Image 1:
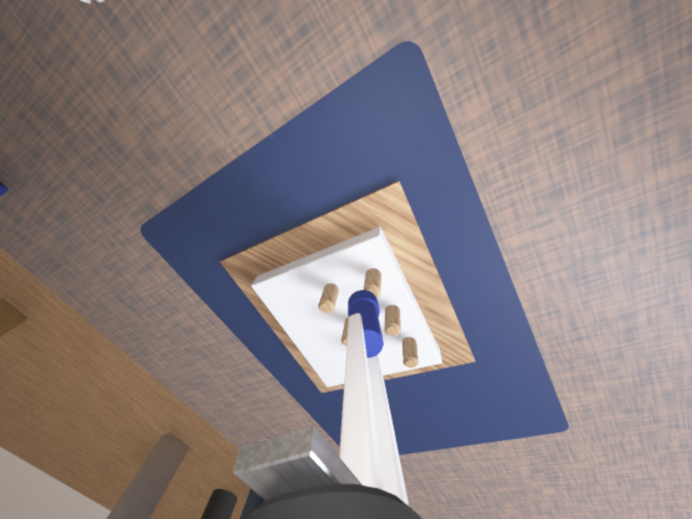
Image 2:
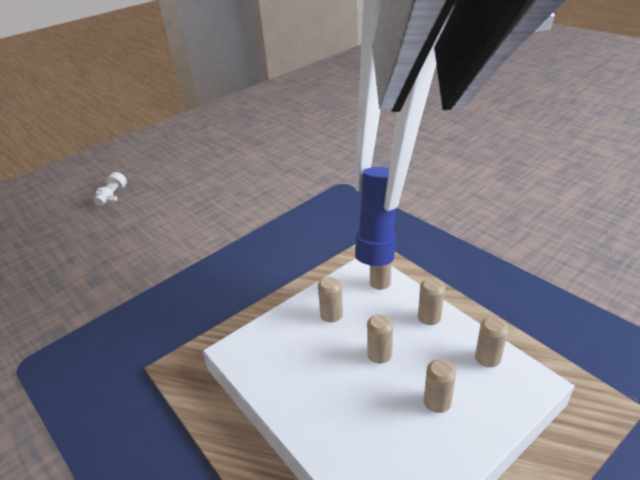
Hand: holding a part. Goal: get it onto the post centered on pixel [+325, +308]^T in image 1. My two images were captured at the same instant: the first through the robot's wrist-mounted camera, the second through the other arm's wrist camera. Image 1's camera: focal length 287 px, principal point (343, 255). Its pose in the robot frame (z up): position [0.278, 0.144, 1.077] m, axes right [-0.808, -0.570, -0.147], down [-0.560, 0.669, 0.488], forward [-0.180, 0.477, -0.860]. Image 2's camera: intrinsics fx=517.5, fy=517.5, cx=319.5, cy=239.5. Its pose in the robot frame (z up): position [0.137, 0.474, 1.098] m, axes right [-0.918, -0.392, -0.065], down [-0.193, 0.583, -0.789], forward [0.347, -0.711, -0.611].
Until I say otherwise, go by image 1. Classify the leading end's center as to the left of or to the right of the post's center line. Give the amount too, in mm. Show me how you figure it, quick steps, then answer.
Leading end at (362, 303), post at (325, 308)
Gap along the axis ≈ 2.8 mm
Pushed straight on, it lands at (363, 301)
Its miss has a component of 34.7 px to the right
Scale that way ≈ 1.32 px/mm
Offset = 34.7 / 1.32 = 26.3 mm
=> Right, 26.3 mm
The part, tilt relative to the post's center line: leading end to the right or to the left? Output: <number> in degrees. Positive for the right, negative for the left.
-5
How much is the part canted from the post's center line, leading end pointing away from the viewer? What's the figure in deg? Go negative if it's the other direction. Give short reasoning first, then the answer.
Leading end at (362, 303)
30 mm back along its center line: (365, 325)
If it were straight, that would be at (358, 332)
The difference has a component of 7.7 px toward the viewer
At about 1.16 px/mm, that's 7.7 / 1.16 = 6.6 mm
Its back end leans asin(6.6 / 30) = 13° that way, so its leading end points away from the viewer
=> 13
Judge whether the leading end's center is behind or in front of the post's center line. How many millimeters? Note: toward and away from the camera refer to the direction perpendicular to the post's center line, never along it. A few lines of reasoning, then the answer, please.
Image 1: leading end at (362, 303), post at (325, 308)
Image 2: leading end at (374, 257), post at (329, 282)
Let g be the gap along the axis, d the offset away from image 1's camera, and s the offset to the right in image 1
s ≈ 26.3 mm
In image 1 it looks -11.2 mm out along the axis: 0.66 g + 0.74 d - 0.07 s = -11.2
In image 2 it looks 12.3 mm out along the axis: 0.74 g - 0.67 d = 12.3
Solving: g = 2.9 mm, d = -15.2 mm
=> In front, 15.2 mm
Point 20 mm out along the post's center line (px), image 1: (320, 326)
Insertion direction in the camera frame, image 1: [0.15, -0.49, 0.86]
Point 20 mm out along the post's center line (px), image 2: (327, 254)
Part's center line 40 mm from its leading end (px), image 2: (379, 189)
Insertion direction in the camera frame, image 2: [0.07, 0.79, 0.61]
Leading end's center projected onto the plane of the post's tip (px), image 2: (374, 261)
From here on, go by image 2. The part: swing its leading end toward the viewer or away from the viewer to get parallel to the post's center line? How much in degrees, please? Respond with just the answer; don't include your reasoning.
Away, 13 degrees
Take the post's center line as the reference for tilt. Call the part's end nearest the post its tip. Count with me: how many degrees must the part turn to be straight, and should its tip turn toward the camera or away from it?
13 degrees, away from the camera.
